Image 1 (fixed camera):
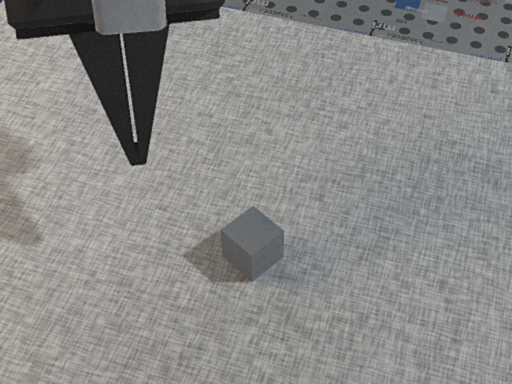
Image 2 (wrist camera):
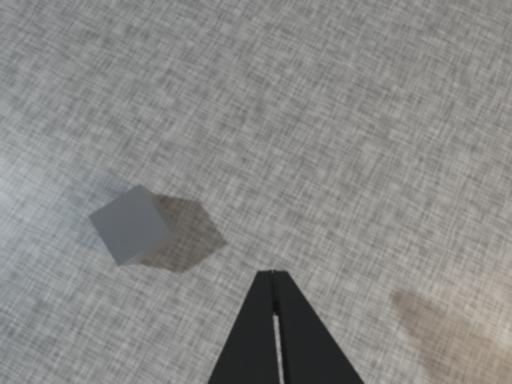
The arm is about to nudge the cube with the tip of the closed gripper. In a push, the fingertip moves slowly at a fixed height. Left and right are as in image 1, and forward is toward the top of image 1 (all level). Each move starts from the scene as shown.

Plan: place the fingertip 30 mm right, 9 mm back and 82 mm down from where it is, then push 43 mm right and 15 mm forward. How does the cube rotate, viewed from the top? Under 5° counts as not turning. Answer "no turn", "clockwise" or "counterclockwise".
clockwise

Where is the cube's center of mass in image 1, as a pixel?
(252, 243)

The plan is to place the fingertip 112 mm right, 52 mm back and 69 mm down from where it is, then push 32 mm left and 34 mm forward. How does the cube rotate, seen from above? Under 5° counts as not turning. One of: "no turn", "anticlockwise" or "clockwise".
no turn
